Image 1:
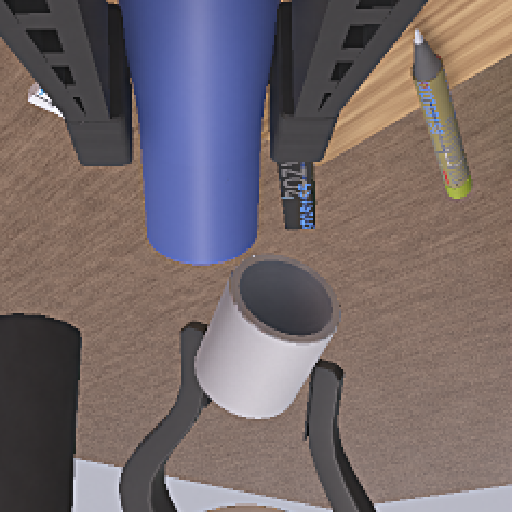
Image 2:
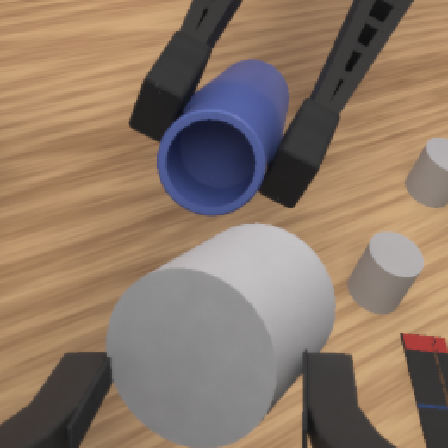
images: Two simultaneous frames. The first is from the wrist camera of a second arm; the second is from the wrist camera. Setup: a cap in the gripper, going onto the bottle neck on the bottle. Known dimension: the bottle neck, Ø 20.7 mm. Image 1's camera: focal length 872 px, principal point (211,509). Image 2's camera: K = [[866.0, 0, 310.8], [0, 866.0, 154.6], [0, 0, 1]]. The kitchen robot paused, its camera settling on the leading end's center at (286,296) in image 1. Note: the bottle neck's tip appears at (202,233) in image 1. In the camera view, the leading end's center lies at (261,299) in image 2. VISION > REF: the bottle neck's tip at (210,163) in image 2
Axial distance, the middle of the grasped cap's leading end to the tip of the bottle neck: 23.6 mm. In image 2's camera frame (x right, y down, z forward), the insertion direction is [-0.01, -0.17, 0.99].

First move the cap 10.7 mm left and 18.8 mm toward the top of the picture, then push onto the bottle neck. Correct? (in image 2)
No. Swing the cap's rear end 19° right, pivoting on its leading end. Then make that move, and slide it straight on.
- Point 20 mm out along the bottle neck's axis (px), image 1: (203,319)
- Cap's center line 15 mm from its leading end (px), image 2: (224,329)
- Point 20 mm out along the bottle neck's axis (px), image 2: (197,184)
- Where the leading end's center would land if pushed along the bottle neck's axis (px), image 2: (267,258)
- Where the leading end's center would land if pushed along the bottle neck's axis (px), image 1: (293,197)
